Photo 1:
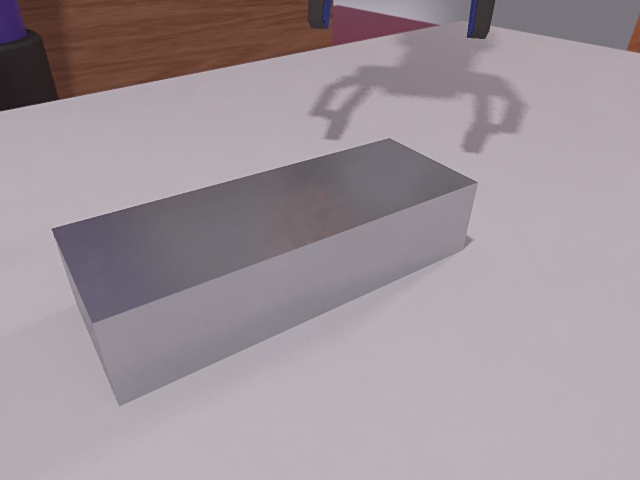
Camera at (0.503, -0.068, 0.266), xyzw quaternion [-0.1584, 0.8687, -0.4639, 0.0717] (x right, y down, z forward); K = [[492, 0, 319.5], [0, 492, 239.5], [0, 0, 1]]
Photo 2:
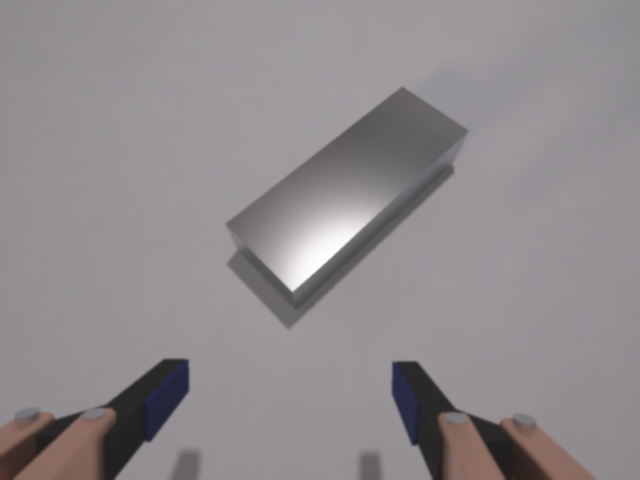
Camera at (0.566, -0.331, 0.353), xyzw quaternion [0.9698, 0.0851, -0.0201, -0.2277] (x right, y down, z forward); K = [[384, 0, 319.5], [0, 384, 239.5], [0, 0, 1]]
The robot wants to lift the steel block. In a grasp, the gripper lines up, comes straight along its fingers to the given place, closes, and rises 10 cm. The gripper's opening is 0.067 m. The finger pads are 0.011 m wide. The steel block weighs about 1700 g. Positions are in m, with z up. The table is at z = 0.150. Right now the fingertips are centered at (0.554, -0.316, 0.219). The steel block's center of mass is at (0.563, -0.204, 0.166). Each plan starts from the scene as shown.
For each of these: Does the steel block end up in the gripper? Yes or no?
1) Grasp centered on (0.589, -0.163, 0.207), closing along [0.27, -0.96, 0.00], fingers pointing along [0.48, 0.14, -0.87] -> No
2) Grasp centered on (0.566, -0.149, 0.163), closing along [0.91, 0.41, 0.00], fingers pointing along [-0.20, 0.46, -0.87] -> No
